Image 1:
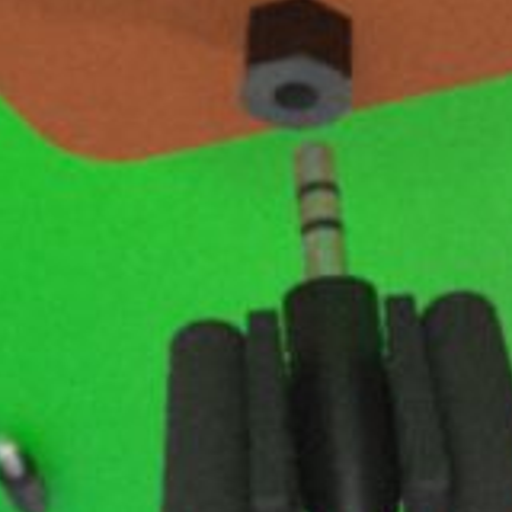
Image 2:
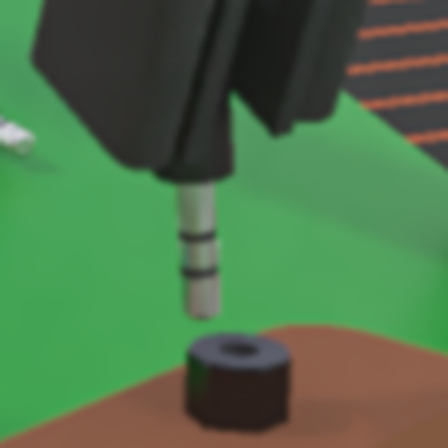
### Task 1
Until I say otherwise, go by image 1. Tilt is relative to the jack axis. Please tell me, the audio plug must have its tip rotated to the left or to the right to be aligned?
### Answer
To the right.

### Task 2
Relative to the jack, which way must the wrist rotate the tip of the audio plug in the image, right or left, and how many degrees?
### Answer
Right, 6 degrees

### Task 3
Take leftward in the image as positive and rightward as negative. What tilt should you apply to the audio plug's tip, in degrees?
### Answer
-6°

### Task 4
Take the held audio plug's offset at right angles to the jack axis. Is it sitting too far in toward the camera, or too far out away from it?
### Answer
Too far out away from it

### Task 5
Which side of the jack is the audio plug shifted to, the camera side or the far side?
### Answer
The far side, 4.2 mm.

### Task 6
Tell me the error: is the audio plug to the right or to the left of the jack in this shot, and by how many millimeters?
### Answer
To the right, 1.5 millimeters
